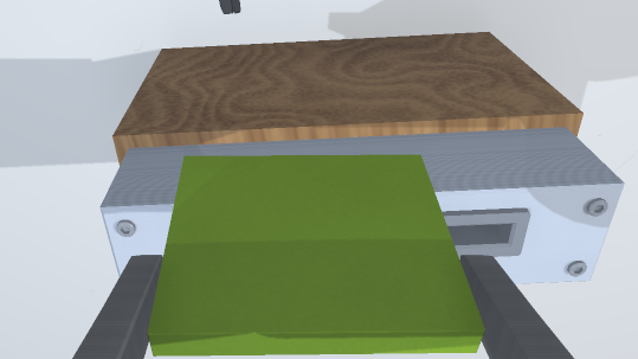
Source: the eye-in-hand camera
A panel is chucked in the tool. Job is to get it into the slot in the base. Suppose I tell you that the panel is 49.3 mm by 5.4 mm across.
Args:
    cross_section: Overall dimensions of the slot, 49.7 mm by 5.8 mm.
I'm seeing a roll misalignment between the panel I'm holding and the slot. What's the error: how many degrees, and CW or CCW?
3° CW

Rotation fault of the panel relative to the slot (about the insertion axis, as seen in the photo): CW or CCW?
CW

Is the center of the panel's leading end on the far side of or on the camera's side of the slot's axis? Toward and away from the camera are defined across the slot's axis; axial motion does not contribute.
Camera's side

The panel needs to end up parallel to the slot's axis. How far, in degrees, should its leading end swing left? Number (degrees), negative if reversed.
+1

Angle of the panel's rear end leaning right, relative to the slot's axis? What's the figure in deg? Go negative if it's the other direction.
-1

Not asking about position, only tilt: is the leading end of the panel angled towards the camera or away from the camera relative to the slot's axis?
Towards

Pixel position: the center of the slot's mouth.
[409, 239]

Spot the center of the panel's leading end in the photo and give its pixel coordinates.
[302, 165]

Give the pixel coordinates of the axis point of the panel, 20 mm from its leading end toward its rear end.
[307, 225]

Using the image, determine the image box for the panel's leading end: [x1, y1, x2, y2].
[184, 153, 420, 177]

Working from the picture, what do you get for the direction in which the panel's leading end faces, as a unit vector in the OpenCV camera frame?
[-0.01, -0.67, 0.74]

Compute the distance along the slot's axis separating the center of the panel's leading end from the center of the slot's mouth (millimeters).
6.6

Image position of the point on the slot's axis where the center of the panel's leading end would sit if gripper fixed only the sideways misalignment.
[414, 255]

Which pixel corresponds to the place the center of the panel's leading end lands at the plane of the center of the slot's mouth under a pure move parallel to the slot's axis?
[301, 151]
